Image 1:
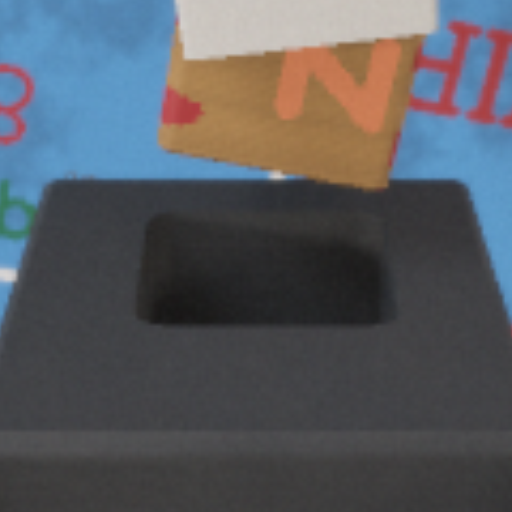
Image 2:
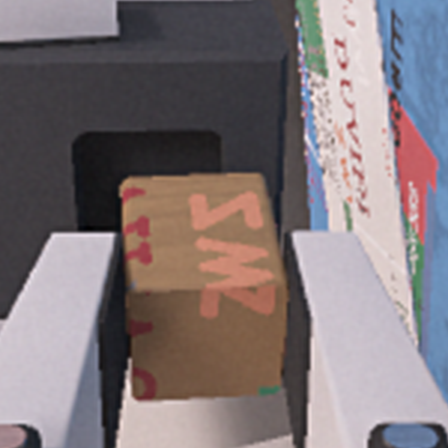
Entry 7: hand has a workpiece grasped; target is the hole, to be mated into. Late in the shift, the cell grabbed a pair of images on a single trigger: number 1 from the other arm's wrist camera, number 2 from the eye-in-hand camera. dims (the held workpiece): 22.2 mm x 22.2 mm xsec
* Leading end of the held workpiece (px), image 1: (271,135)
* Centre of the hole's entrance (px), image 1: (266,264)
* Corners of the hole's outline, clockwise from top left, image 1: (148,211), (383,211), (404,325), (131,325)
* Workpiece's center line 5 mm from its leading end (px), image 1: (281,86)
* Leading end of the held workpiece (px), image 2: (193,231)
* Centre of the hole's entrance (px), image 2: (150,201)
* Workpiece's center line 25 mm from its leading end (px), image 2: (207,339)
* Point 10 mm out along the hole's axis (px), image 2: (149,227)
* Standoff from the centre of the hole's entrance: 11 mm
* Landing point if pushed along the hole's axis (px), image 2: (191,203)
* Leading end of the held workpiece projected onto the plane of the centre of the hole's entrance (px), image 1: (270,233)
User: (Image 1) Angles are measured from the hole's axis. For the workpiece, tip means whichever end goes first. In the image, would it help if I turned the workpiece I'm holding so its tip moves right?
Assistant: Yes
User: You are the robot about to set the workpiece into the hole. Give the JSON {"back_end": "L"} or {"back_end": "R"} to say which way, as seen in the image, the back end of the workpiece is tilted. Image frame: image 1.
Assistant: {"back_end": "R"}
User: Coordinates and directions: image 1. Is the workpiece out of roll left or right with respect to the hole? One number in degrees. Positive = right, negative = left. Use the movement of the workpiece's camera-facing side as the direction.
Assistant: 0
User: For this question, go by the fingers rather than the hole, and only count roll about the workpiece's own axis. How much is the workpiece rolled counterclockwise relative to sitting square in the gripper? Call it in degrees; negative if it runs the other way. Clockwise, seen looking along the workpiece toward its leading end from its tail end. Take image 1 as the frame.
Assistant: -1
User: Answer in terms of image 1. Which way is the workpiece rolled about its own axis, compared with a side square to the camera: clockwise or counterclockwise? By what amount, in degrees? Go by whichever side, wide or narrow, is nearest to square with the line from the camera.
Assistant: Counterclockwise, 5°
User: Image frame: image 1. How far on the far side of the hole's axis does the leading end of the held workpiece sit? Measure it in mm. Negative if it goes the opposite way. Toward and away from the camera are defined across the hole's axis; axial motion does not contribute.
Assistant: 7
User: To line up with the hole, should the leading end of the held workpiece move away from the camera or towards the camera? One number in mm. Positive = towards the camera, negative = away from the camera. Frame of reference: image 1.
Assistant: 7
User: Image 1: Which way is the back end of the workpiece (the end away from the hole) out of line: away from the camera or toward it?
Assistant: Away from the camera
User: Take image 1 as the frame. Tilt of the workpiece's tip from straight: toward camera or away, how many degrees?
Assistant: Toward, 3°
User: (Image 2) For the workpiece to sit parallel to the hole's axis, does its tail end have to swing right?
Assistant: No
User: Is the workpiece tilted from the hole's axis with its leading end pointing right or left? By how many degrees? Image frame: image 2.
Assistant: Left, 3°
